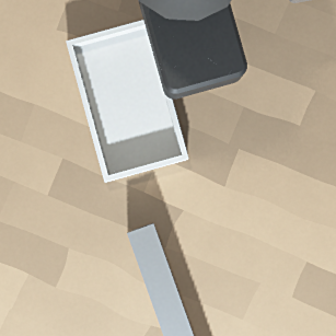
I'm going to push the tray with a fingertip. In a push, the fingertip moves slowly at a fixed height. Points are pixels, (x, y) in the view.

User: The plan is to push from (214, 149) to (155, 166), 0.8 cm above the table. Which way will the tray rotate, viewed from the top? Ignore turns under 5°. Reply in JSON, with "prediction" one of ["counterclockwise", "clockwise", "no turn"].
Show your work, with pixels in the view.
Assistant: In the view, it goes mostly left.
The center of mass is at (127, 101).
The push's line passes below the center of mass.
Pushing left, below the center of mass, turns it clockwise.
Answer: {"prediction": "clockwise"}
